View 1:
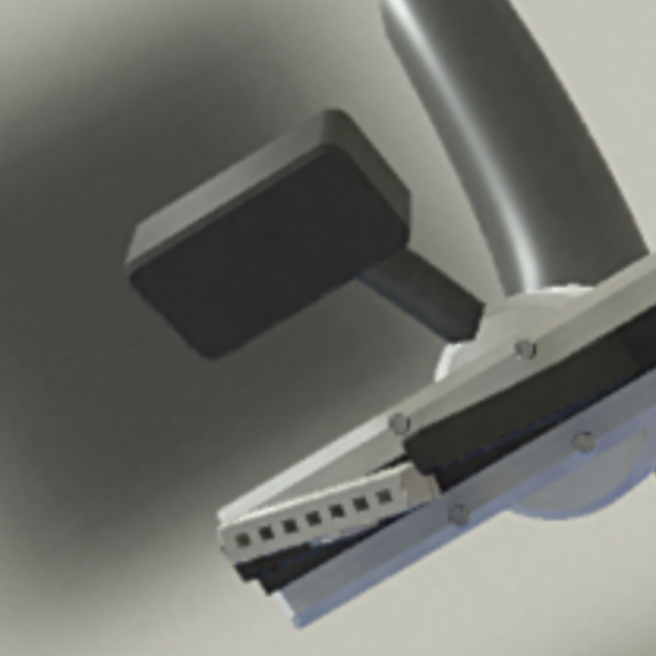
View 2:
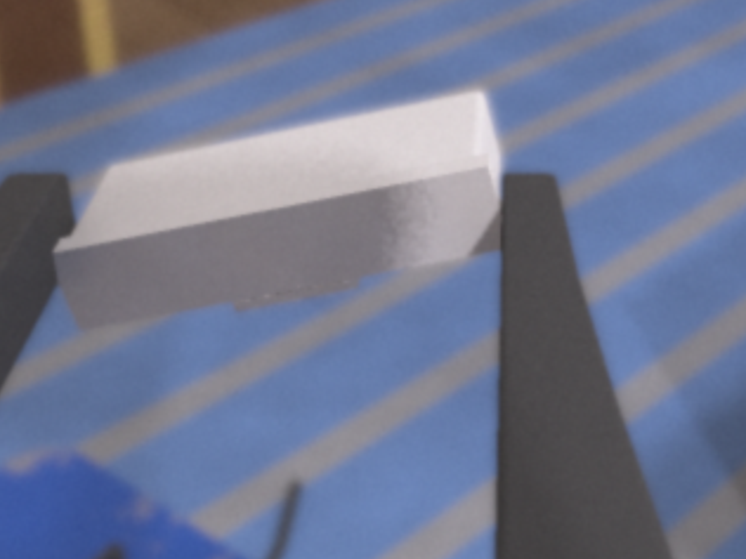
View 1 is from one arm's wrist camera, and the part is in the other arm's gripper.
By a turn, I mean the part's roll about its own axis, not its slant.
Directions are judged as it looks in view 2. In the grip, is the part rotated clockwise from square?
no

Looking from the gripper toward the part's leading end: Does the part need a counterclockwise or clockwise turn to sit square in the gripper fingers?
clockwise

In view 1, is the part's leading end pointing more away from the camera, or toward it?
toward
